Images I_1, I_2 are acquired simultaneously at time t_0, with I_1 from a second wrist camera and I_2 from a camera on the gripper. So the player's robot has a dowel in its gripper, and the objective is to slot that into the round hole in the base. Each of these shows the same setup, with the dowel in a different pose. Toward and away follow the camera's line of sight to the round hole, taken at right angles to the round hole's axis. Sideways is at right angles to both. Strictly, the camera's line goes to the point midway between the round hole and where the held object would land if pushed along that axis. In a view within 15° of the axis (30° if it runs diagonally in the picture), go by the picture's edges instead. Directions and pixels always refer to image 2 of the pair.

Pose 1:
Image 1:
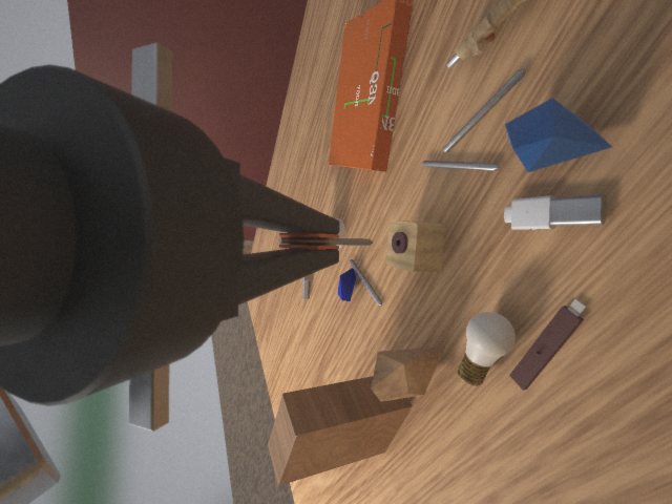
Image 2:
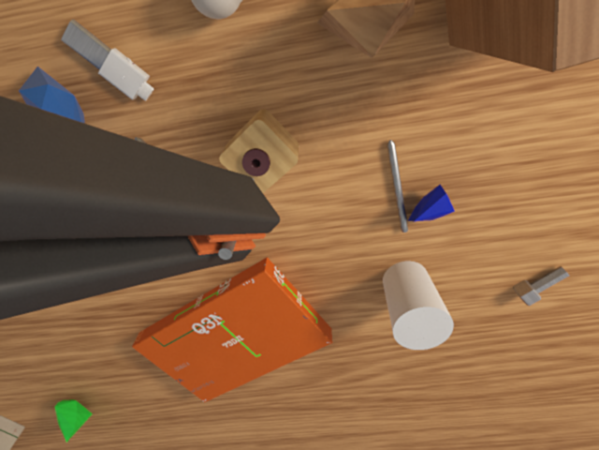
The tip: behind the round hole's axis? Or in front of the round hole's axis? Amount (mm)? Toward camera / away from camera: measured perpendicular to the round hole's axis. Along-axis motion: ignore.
0.0 mm

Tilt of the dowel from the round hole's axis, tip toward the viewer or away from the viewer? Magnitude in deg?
0°

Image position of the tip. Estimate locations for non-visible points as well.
(250, 179)

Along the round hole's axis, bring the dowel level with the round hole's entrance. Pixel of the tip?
(255, 163)

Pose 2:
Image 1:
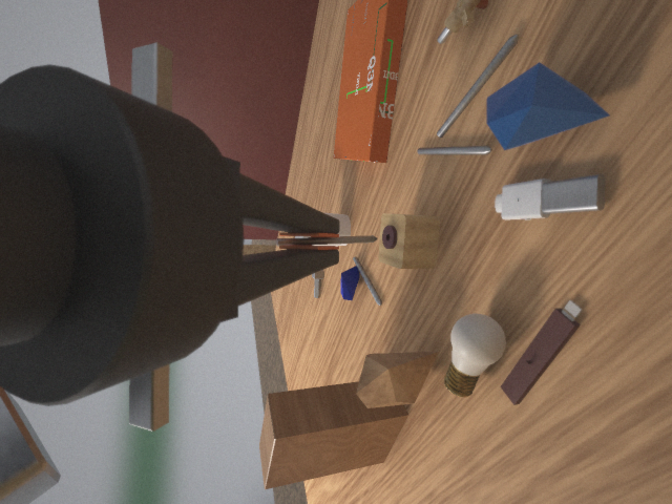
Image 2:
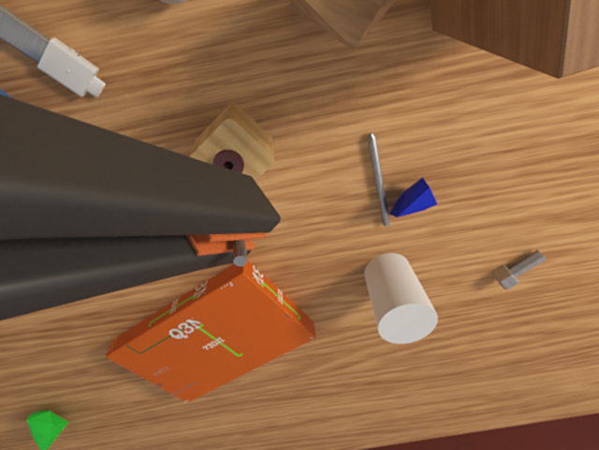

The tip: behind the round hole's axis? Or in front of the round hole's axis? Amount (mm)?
0.6 mm behind

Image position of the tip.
(235, 174)

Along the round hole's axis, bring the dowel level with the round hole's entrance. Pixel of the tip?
(236, 168)

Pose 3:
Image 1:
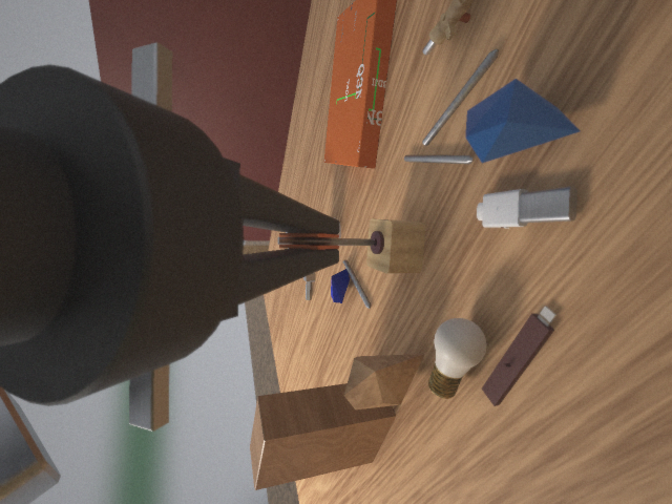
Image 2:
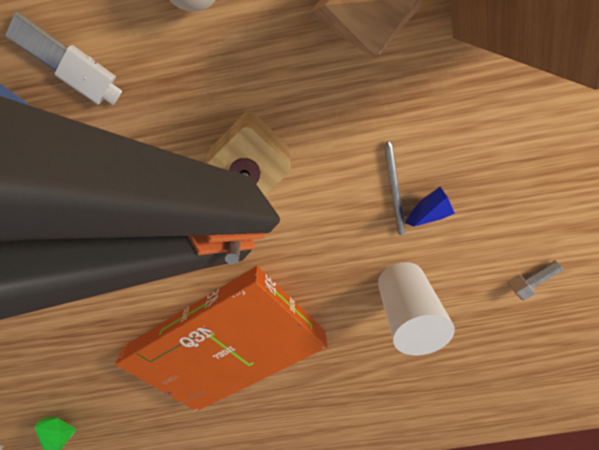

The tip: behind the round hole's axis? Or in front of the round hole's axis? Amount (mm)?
0.0 mm

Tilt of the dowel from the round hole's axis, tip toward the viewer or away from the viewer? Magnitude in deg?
0°

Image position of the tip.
(244, 174)

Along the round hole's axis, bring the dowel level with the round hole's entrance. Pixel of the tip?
(244, 174)

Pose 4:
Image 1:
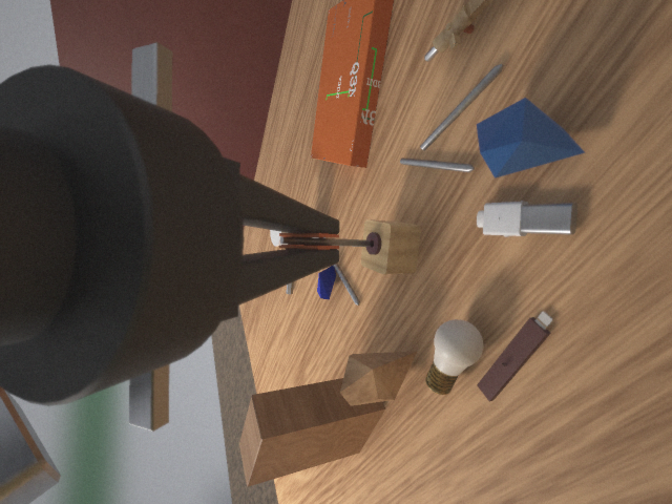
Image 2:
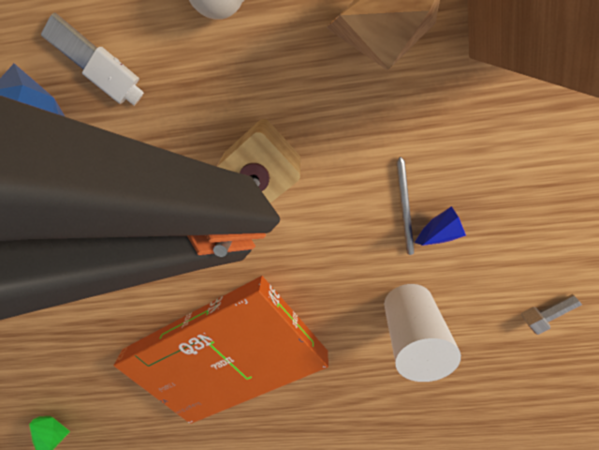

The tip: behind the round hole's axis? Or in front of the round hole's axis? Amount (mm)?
0.4 mm behind

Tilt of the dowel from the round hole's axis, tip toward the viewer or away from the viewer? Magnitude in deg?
0°

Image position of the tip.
(255, 180)

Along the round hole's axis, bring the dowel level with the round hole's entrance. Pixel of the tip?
(255, 180)
